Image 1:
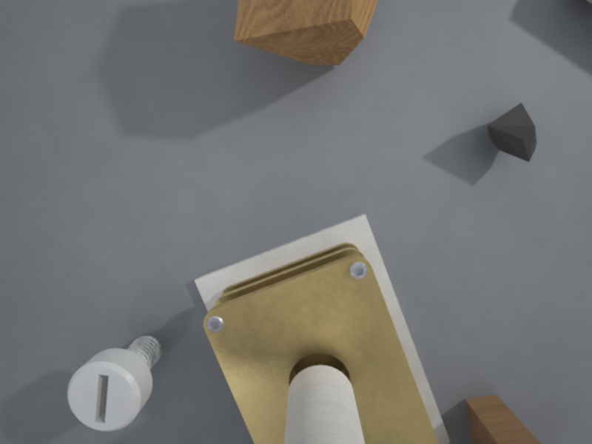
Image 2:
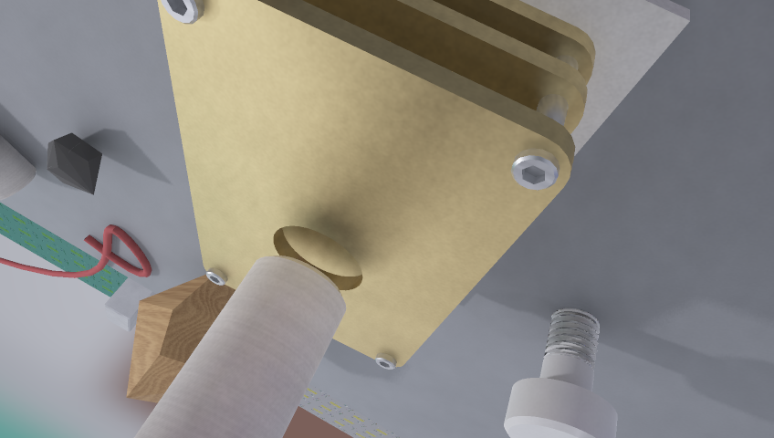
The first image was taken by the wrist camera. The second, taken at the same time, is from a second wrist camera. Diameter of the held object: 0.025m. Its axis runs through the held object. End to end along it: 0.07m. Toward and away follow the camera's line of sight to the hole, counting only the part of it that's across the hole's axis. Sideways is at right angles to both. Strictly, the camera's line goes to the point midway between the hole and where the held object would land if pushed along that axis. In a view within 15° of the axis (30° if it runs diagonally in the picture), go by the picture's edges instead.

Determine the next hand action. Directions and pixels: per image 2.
It's lined up and straight, so push it straight in.
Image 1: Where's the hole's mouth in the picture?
[319, 382]
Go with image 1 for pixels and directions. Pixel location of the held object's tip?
[320, 393]
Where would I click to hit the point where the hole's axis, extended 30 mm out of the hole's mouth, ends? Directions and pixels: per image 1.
[323, 432]
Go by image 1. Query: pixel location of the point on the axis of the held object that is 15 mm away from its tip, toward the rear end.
[322, 418]
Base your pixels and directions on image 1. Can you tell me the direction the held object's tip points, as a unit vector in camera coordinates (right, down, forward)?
[0.04, -0.12, 0.99]
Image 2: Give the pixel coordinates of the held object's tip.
[302, 283]
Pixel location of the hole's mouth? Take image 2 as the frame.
[317, 260]
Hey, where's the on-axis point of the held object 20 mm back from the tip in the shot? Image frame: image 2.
[259, 356]
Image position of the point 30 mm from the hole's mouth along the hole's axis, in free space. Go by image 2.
[253, 365]
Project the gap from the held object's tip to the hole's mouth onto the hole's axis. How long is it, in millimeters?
8 mm
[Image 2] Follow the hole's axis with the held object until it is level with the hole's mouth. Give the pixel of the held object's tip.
[317, 259]
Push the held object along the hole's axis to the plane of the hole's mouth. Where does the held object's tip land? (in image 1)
[319, 382]
